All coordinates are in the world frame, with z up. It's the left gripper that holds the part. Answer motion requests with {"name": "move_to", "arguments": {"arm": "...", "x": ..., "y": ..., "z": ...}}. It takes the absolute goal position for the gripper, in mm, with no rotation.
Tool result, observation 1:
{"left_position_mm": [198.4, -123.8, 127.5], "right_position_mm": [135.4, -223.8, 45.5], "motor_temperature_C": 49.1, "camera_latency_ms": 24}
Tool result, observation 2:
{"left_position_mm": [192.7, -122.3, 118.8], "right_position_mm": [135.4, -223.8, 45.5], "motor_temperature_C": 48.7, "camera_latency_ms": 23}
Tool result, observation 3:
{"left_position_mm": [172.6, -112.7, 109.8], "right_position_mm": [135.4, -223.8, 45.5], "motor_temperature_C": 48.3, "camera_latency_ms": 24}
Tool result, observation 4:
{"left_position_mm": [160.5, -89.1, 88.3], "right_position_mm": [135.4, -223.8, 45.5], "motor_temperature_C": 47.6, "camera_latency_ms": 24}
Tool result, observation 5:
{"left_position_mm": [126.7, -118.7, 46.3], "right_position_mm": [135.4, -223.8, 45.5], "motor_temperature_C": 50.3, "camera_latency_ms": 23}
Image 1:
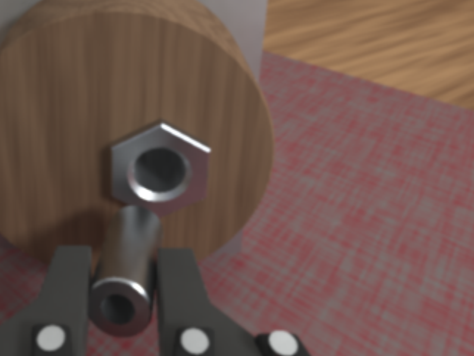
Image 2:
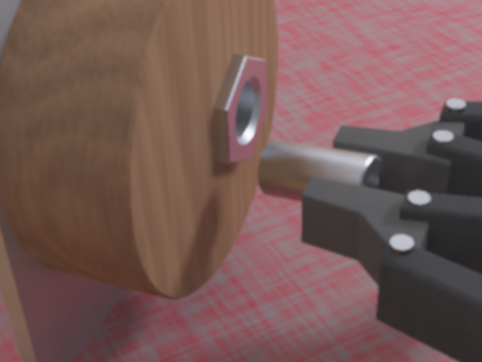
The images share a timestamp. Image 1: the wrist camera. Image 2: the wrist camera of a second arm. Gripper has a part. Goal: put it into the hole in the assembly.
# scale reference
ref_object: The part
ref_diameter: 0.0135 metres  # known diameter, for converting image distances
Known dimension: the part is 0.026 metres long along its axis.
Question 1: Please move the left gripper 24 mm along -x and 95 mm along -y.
{"name": "move_to", "arguments": {"arm": "left", "x": 102.7, "y": -213.7, "z": 46.3}}
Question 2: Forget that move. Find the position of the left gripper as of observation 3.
[172.6, -112.7, 109.8]
